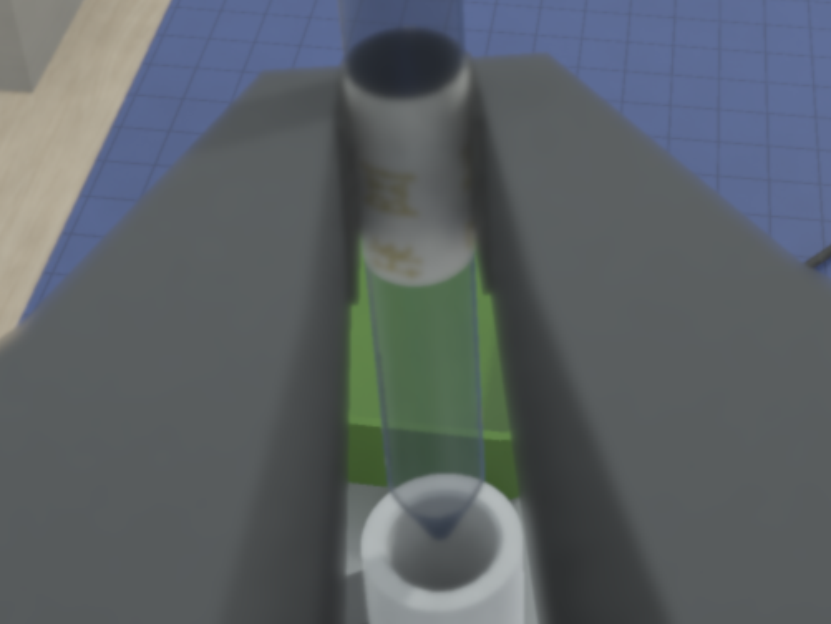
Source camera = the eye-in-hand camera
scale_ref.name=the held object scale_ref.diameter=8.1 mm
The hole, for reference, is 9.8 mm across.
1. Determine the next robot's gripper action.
It's lined up and straight, so push it straight in.

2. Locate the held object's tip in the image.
(440, 530)

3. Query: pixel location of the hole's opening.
(442, 539)

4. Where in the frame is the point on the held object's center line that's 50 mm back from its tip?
(406, 72)

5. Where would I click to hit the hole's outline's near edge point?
(445, 589)

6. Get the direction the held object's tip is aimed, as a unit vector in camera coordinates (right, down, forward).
[0.00, 0.81, 0.59]

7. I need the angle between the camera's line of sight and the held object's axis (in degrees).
37°

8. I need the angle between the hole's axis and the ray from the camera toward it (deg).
36°

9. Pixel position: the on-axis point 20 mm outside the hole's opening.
(432, 383)

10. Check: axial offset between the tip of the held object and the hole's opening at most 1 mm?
Yes

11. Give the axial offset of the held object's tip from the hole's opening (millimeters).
0.7 mm

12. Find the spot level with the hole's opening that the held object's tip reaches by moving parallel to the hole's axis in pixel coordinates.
(440, 535)

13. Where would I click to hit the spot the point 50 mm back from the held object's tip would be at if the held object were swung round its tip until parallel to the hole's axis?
(410, 72)
